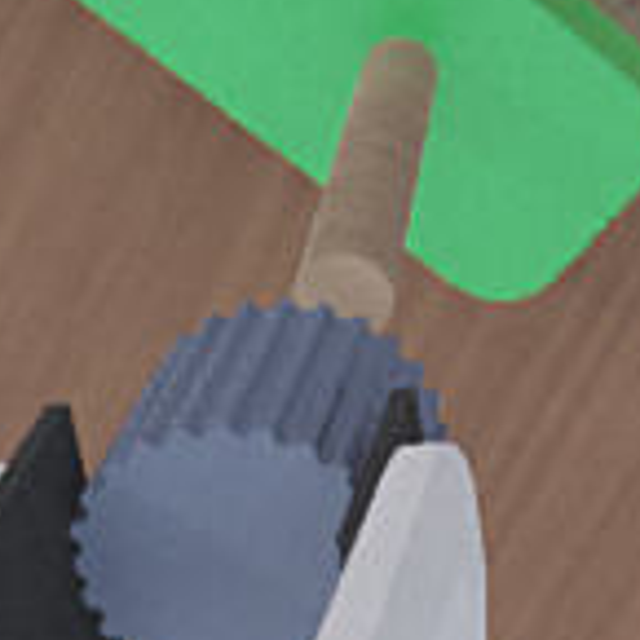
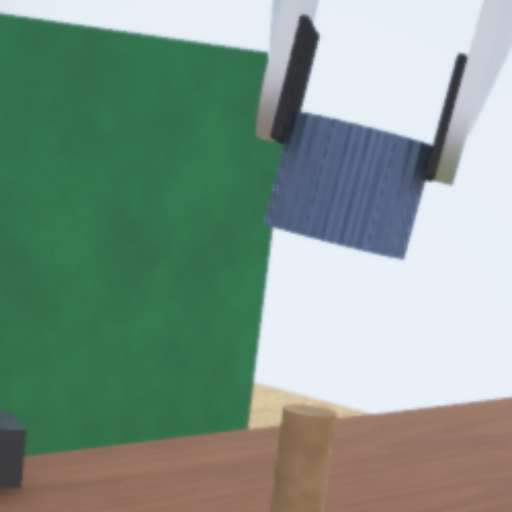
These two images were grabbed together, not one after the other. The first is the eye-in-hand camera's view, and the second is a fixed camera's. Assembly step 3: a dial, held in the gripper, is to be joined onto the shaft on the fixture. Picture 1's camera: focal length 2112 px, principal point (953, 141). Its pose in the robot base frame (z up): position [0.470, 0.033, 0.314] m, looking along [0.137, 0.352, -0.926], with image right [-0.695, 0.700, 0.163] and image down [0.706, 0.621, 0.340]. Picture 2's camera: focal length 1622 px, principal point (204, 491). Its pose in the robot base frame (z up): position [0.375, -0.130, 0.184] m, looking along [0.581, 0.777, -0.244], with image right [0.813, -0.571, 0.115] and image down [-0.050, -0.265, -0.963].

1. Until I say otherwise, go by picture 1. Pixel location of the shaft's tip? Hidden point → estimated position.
(342, 299)
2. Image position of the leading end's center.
(298, 428)
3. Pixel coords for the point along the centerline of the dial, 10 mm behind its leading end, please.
(266, 500)
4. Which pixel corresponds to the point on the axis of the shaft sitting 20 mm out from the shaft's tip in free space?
(317, 400)
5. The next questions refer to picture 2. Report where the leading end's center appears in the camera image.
(333, 242)
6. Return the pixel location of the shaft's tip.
(309, 410)
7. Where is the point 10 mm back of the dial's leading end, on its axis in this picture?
(350, 179)
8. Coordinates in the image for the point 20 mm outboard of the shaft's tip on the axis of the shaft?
(326, 289)
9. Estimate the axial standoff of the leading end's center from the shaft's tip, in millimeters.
27.7
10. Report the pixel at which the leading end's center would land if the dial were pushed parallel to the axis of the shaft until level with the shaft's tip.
(311, 412)
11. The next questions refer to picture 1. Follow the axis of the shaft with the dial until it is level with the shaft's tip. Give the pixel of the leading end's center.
(336, 284)
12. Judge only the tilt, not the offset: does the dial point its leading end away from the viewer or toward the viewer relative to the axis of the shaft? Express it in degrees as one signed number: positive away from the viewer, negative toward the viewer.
-6
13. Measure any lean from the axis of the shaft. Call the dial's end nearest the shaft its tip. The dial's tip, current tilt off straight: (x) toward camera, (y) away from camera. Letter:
x
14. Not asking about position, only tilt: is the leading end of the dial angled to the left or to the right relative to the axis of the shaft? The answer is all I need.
right
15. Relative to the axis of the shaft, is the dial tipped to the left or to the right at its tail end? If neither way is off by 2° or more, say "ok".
left
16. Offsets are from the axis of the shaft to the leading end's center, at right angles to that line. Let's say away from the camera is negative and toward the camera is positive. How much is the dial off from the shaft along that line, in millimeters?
+1.3 mm
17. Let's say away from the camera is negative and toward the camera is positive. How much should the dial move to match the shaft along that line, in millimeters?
-1.3 mm
